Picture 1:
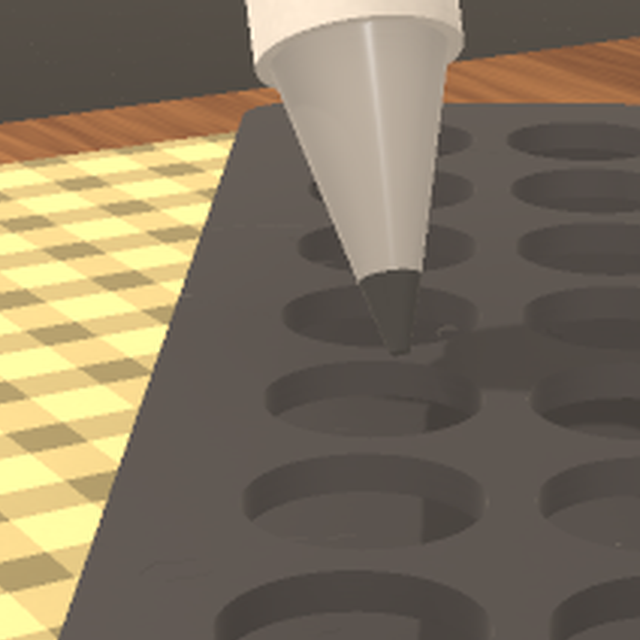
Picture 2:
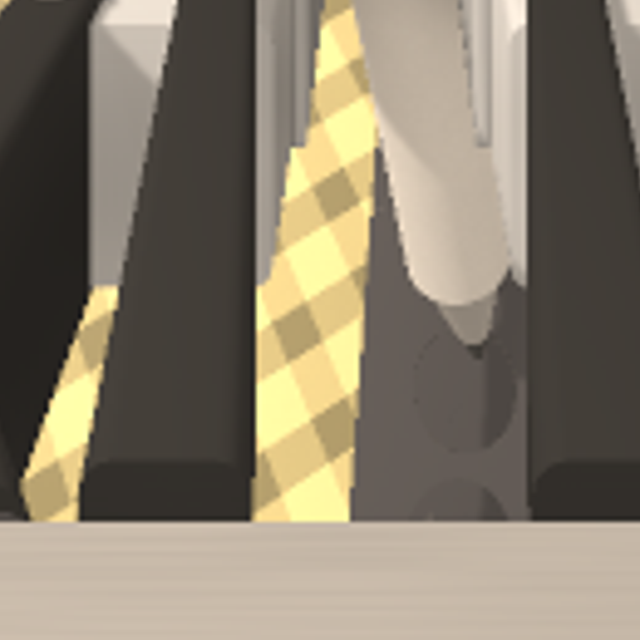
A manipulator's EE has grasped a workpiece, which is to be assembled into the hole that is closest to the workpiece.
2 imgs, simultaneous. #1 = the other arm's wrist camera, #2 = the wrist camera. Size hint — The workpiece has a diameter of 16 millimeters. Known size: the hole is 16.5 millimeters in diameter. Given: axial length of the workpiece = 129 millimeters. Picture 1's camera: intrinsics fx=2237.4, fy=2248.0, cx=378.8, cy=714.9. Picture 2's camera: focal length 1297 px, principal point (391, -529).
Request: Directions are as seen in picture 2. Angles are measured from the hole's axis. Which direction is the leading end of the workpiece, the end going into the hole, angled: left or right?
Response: right
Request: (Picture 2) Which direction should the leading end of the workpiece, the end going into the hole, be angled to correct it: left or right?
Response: left
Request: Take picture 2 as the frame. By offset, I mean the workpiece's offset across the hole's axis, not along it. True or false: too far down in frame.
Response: False
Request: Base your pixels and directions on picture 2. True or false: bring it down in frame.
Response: True
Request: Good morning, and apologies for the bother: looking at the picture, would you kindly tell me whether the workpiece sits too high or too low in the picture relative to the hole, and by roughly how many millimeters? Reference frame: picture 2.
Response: Too high, by 4.3 mm
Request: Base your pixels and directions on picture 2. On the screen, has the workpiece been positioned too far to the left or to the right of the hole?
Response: It has been positioned too far to the right.
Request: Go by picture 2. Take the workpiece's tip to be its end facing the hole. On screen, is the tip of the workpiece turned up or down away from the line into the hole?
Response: down
